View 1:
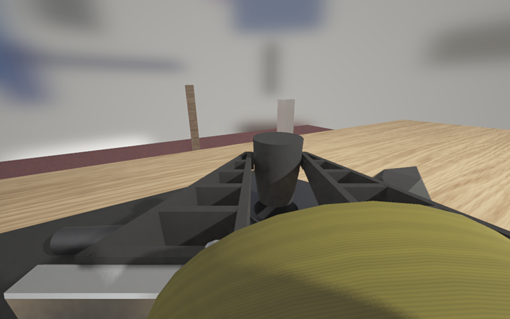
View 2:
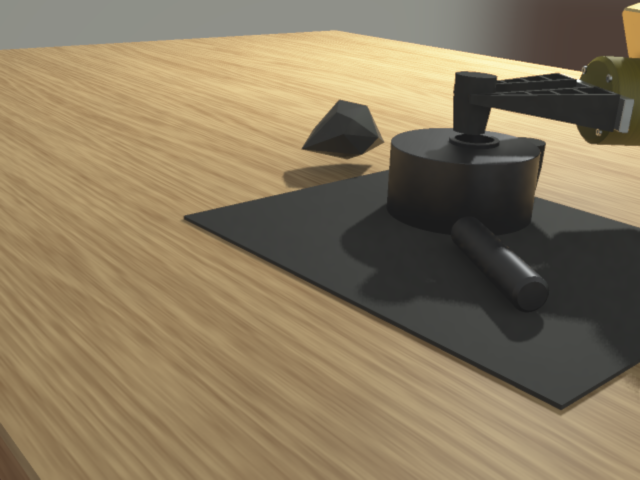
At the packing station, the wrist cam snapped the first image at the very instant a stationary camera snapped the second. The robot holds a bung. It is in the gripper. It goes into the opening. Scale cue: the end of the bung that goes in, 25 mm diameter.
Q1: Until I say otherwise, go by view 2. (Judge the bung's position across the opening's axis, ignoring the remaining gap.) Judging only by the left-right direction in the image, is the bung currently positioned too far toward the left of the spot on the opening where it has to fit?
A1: Yes
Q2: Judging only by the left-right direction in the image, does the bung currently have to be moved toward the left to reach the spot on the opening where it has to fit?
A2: No
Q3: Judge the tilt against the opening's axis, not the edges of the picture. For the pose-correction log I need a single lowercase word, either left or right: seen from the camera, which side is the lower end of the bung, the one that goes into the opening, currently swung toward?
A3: left
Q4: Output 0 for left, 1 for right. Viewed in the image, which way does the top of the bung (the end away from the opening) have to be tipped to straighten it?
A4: 0
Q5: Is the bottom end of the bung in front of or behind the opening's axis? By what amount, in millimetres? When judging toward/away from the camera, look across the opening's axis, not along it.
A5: In front, 1.3 mm
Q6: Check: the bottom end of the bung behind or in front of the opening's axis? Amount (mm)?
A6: In front, 1.3 mm
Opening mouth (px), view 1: (275, 208)
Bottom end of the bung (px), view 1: (275, 197)
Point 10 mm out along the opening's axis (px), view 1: (276, 192)
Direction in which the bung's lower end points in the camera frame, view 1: [0.00, 0.93, 0.36]
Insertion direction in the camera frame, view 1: [0.01, 0.95, 0.32]
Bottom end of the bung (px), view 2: (468, 131)
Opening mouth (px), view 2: (474, 138)
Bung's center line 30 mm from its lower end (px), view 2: (475, 84)
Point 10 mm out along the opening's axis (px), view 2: (475, 123)
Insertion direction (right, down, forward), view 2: [-0.03, 0.93, 0.36]
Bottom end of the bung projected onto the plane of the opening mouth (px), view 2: (468, 138)
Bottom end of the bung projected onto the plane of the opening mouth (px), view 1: (275, 204)
